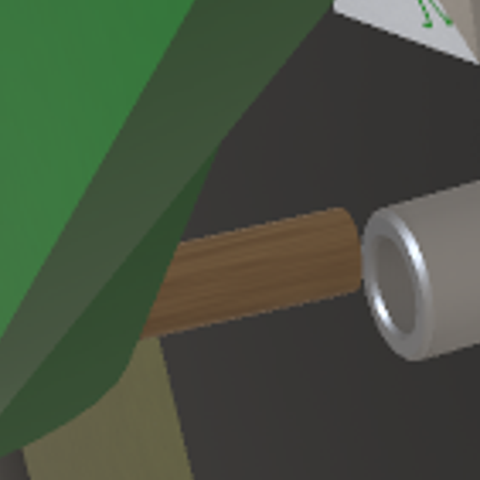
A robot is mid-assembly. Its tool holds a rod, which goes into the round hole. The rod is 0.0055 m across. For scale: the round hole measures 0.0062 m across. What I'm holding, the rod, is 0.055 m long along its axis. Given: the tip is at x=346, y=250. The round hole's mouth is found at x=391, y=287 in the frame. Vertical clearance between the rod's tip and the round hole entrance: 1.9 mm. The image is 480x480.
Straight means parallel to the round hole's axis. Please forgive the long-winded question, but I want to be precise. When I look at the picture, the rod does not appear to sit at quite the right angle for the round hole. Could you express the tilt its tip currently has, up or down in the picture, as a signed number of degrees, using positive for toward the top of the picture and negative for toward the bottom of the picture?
-3°
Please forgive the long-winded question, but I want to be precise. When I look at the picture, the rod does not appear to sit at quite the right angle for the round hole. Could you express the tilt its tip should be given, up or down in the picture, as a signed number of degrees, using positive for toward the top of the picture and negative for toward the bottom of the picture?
+3°
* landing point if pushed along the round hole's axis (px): x=373, y=242
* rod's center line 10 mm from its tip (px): x=195, y=283
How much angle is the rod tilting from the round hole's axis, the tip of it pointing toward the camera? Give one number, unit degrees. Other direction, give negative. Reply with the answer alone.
1
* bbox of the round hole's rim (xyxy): [370, 239, 413, 334]
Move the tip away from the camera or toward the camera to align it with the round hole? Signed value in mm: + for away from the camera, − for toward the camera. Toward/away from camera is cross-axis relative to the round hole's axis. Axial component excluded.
-1.2
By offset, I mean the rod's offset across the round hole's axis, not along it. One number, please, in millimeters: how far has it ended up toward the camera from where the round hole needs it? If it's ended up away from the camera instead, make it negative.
-1.2 mm
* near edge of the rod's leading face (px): x=360, y=245
